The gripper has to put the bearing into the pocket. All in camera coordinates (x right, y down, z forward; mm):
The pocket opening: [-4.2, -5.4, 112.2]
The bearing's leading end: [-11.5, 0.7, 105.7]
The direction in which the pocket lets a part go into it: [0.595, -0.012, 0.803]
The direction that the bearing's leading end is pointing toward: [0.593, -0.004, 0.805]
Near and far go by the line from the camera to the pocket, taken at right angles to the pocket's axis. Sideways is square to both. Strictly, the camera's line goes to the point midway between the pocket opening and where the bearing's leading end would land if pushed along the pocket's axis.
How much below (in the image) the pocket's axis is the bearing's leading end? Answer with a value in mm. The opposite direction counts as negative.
6
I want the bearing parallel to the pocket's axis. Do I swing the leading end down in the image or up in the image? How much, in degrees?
0°
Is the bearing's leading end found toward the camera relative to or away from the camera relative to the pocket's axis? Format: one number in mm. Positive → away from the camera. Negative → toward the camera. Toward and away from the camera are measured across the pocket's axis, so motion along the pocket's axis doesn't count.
2
